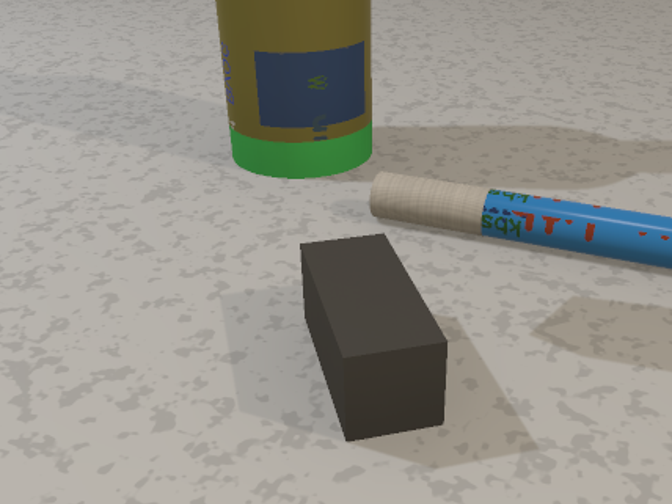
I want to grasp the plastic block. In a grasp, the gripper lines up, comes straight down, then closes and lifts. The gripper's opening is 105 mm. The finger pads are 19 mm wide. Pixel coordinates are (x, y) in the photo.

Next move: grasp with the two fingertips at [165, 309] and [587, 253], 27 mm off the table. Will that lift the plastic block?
No.
